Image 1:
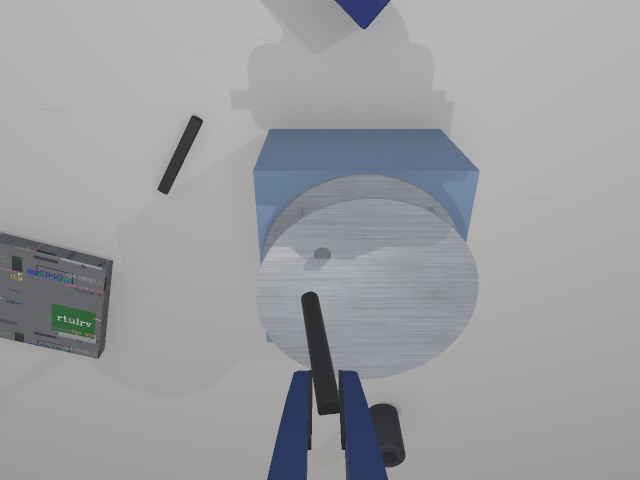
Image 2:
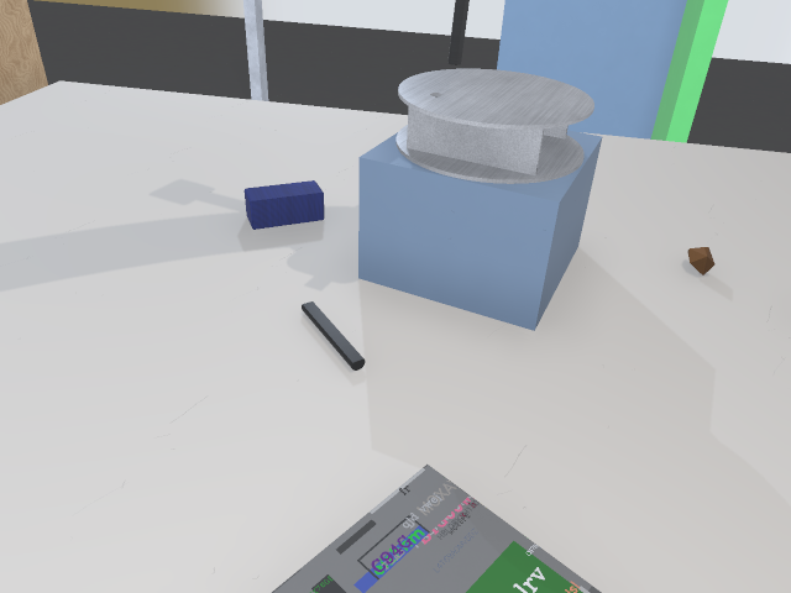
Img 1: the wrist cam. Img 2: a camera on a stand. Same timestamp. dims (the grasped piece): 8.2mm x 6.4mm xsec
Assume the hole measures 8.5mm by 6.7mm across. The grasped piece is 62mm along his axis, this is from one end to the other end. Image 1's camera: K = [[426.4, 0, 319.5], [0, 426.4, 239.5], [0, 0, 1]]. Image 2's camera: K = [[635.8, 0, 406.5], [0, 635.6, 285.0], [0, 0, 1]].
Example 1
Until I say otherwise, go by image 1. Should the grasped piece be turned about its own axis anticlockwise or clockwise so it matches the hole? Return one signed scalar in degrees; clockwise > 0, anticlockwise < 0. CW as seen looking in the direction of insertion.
0

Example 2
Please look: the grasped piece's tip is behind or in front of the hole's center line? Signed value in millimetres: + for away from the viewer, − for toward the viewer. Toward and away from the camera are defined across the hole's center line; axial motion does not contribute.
+11.7

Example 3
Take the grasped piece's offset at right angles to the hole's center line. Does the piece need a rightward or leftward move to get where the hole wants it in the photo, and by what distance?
Rightward, 5.8 mm

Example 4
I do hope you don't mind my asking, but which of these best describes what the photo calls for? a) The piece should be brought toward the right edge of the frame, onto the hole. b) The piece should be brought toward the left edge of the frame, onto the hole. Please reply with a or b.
a
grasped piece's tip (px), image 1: (309, 298)
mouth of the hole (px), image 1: (322, 254)
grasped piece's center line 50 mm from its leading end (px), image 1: (324, 382)
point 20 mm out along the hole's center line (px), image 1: (322, 277)
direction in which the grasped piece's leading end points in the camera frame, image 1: [-0.13, -0.49, 0.86]
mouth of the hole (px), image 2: (437, 94)
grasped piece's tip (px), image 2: (454, 64)
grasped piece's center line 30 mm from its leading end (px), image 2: (462, 5)
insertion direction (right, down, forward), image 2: [-0.05, 0.84, 0.54]
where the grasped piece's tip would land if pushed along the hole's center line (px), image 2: (451, 100)
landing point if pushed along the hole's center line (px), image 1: (310, 274)
